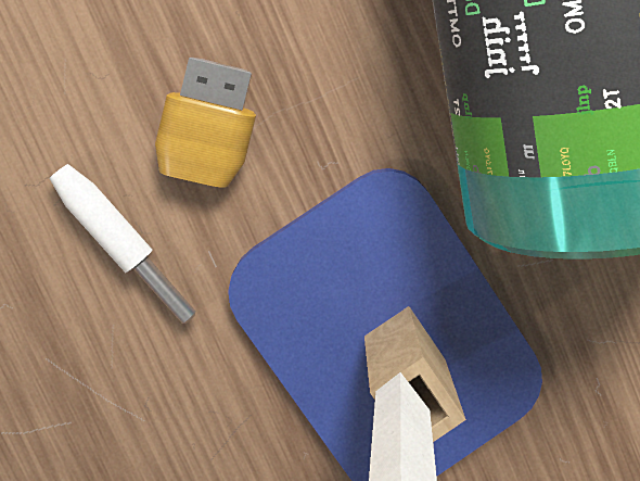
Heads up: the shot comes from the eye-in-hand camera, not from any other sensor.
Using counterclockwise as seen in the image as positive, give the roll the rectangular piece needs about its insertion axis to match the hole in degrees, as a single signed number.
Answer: -4

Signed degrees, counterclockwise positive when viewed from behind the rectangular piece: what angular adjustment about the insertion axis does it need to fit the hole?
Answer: -4

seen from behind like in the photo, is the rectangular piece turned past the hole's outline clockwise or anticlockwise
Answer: anticlockwise

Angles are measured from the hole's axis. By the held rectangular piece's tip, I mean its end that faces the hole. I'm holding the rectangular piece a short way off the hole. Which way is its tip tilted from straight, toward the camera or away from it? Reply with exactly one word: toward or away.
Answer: away

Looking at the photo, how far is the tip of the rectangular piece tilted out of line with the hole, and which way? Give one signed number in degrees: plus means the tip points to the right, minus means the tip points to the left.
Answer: 4°

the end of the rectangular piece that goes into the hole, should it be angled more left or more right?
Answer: left

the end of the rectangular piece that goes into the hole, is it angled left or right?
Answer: right

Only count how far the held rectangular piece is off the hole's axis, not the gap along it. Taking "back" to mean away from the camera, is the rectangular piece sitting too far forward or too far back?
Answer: too far forward

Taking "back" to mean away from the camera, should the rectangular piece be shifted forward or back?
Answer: back

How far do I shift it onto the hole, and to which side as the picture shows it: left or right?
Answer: 2.8 mm to the right

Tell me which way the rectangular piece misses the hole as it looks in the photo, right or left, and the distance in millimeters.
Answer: Left, 2.8 millimeters
